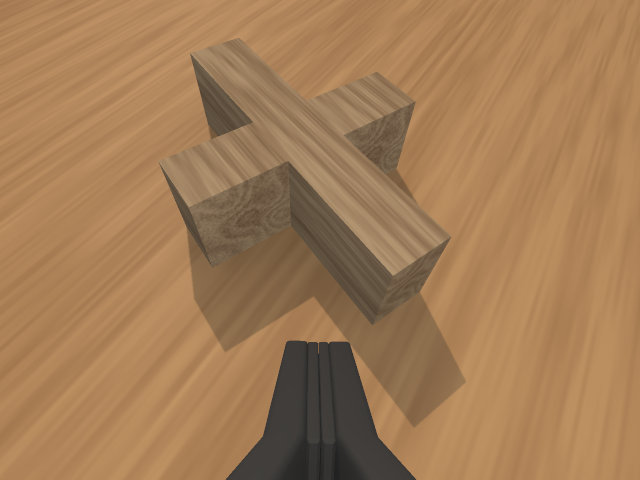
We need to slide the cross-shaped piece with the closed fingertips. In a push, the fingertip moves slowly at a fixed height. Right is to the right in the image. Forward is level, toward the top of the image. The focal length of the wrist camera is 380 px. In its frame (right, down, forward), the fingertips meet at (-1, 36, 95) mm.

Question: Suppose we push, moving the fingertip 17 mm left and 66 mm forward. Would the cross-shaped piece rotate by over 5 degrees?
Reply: Yes.
